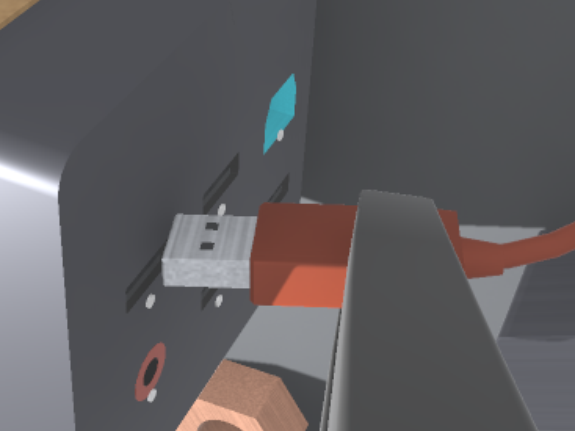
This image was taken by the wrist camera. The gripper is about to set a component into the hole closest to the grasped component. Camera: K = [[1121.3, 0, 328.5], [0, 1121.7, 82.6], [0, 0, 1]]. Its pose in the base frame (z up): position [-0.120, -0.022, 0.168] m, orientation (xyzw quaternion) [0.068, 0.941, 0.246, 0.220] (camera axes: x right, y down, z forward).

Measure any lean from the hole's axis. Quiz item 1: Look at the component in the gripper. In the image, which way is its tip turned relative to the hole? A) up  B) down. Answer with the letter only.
B
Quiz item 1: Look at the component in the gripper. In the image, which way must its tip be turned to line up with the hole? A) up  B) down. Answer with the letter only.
A
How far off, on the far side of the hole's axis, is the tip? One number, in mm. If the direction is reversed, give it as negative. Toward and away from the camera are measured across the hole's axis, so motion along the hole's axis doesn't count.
-2.0
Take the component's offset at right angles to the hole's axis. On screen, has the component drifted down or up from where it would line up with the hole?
Up
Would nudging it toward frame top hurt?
Yes
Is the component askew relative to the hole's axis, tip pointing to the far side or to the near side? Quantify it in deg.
Near side, 11°
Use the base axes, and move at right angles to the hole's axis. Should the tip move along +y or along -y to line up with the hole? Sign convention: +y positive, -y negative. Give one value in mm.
4.1
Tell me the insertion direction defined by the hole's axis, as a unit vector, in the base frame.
[0.94, -0.34, 0.00]
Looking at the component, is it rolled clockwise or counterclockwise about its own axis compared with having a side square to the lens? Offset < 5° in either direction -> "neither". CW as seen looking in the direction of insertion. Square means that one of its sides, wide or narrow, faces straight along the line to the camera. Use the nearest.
Counterclockwise
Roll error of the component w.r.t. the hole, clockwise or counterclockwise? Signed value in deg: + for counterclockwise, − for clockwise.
-10
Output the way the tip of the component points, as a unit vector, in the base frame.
[0.90, -0.25, 0.35]
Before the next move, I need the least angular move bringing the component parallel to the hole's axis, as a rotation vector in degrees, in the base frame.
[7, 19, -4]
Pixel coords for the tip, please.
(169, 248)
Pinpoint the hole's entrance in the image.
(148, 274)
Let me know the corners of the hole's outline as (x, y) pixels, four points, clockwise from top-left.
(170, 235), (170, 259), (126, 314), (125, 289)
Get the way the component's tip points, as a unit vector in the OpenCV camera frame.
[-1.00, -0.03, 0.02]
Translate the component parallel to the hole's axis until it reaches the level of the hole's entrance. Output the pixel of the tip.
(154, 243)
